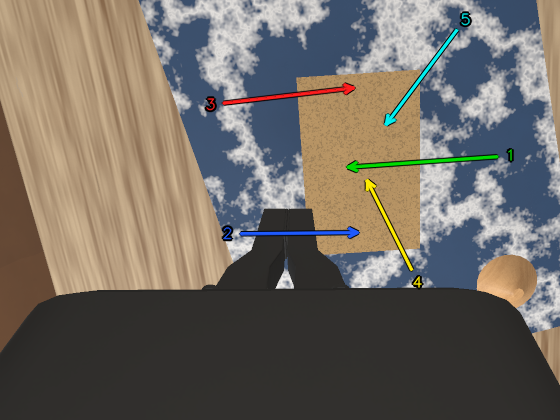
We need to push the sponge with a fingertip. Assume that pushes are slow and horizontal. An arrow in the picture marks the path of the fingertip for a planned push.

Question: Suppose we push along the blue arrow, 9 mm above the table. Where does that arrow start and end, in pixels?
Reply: From [241, 233] to [357, 232]

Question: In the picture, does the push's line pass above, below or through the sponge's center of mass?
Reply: Below it

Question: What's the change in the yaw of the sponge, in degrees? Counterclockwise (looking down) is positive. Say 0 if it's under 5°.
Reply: 30
